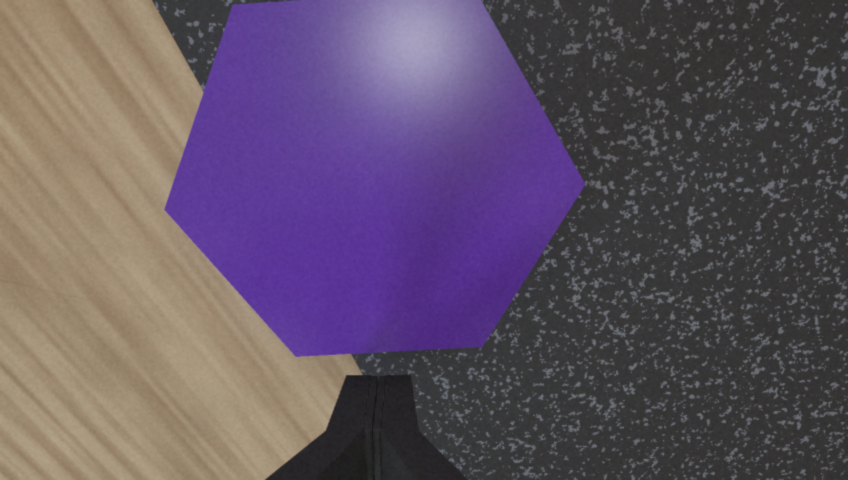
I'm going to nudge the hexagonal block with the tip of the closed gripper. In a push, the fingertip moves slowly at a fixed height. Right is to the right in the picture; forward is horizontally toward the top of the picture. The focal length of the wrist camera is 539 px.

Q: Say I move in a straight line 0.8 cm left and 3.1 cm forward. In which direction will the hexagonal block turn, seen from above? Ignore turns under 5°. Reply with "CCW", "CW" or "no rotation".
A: CW
